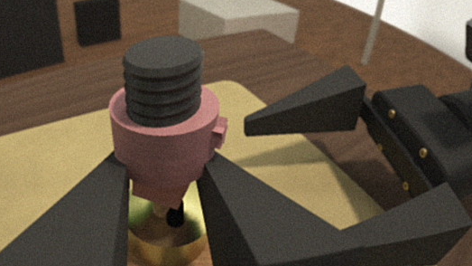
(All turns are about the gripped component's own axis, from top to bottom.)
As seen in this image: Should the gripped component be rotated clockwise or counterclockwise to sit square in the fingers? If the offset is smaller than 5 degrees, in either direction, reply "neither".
counterclockwise

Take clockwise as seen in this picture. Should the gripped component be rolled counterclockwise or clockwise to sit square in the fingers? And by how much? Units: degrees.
counterclockwise, 26.0 degrees

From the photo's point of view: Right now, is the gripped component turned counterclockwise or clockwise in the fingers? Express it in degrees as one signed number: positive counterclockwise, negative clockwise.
-26.0
